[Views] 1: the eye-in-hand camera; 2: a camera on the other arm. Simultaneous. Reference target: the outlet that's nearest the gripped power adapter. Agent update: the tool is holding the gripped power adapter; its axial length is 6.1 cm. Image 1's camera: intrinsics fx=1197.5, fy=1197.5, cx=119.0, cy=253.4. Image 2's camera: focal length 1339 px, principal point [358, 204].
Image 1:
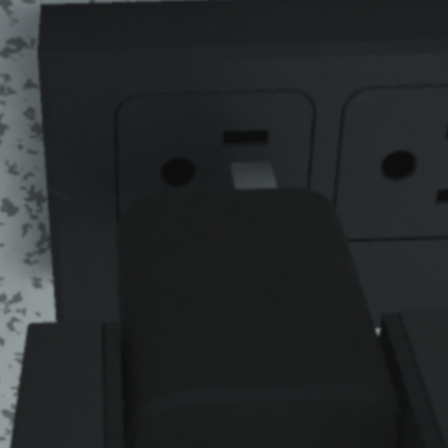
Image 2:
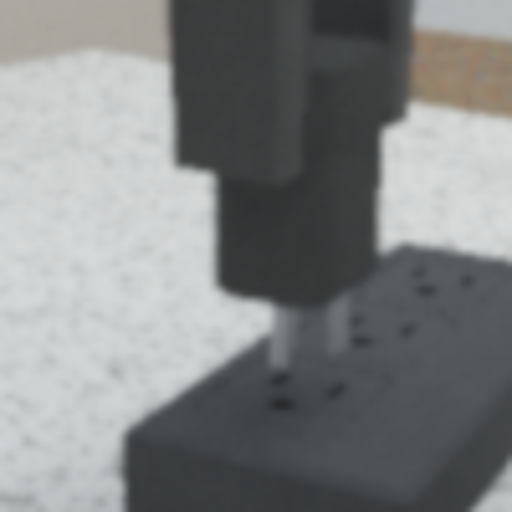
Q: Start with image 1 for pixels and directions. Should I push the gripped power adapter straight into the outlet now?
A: Yes. It's lined up and straight, so guide it straight in.
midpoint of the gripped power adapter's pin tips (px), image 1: [217, 199]
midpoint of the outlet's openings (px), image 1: [213, 172]
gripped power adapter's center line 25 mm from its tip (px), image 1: [233, 293]
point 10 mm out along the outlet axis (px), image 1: [218, 204]
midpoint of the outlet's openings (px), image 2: [296, 392]
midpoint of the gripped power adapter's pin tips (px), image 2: [297, 354]
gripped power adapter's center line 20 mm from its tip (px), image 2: [298, 258]
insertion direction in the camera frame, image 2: [-0.03, 0.96, 0.28]
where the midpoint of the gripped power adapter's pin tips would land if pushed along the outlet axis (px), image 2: [296, 393]
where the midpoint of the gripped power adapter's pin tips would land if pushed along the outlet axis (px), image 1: [212, 173]
